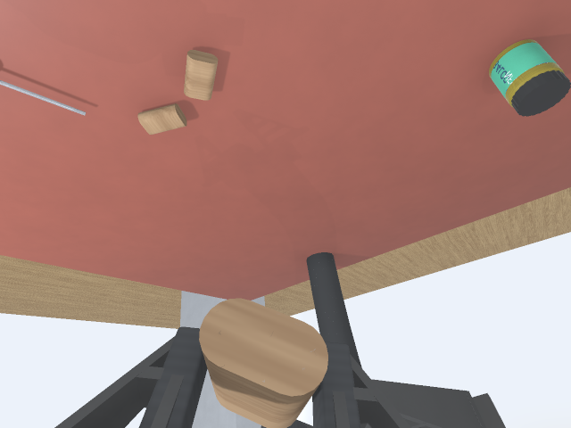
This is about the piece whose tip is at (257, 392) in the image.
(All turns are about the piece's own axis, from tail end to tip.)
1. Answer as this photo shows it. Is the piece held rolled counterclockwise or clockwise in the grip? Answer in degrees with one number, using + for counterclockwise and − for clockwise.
-16
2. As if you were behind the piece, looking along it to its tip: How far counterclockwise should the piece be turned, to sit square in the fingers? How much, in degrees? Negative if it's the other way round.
16
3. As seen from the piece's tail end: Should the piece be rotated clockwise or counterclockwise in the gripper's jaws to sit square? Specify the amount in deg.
16° counterclockwise
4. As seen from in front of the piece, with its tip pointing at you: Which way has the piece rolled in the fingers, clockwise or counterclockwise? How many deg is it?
16° counterclockwise
